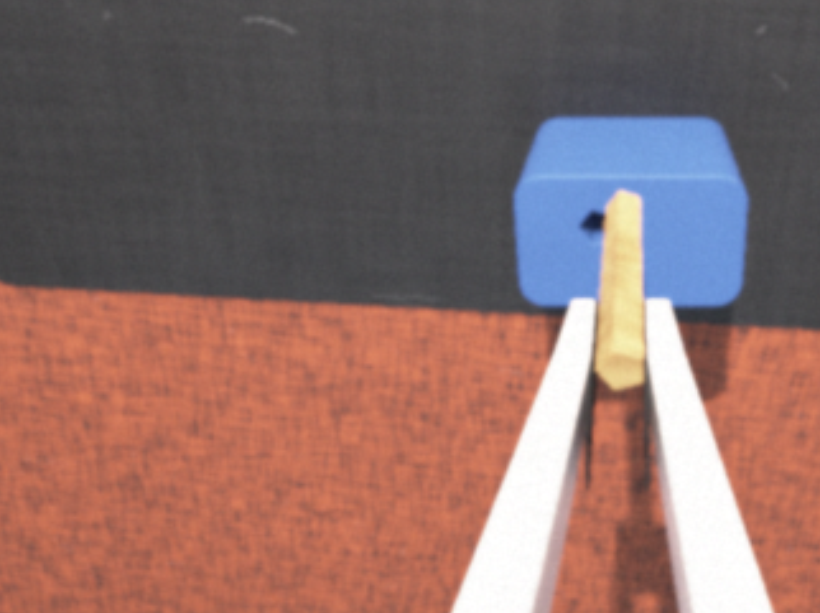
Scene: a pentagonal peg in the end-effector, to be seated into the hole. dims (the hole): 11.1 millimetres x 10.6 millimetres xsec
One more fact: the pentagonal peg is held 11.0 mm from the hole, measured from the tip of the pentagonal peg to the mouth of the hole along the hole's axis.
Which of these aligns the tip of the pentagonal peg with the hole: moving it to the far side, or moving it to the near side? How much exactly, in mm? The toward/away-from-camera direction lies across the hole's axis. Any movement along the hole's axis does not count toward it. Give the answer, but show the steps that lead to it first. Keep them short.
Leading end at (624, 205), hole at (598, 227)
Gap along the axis ≈ 11.0 mm
Pushed straight in, it lands at (625, 189)
Its miss has a component of 39.4 px to the near side
Scale that way ≈ 3.07 px/mm
Offset = 39.4 / 3.07 = 12.8 mm
Answer: far side, 12.8 mm
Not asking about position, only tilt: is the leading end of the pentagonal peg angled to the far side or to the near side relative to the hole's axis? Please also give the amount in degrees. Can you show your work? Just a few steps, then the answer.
Leading end at (624, 205)
50 mm back along its center line: (622, 304)
If it were straight, that would be at (623, 304)
The difference has a component of 0.0 px to the far side
At about 4.03 px/mm, that's 0.0 / 4.03 = 0.0 mm
Its back end leans asin(0.0 / 50) = 0° that way
Answer: 0°
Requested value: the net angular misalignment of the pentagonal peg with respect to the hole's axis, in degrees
0°
